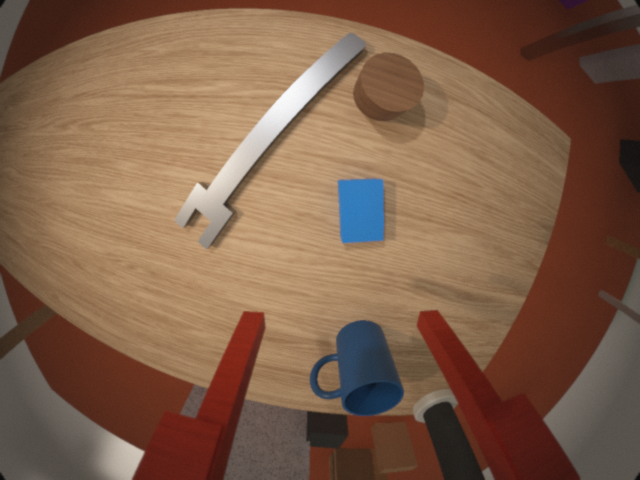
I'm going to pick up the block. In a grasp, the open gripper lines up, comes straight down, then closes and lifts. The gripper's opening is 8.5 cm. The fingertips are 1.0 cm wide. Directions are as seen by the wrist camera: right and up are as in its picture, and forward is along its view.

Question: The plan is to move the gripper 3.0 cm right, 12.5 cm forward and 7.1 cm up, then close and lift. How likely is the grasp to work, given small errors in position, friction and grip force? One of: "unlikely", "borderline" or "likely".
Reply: likely
